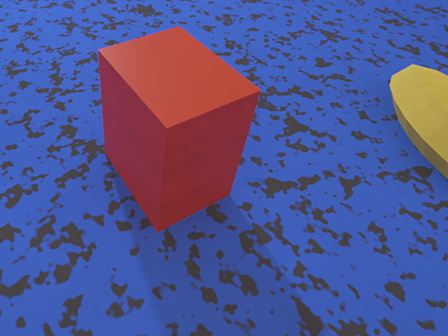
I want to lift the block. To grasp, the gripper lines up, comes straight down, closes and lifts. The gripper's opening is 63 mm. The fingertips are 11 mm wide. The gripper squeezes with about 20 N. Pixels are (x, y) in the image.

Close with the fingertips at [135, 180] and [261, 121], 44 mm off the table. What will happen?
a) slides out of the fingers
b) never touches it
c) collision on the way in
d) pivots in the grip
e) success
e
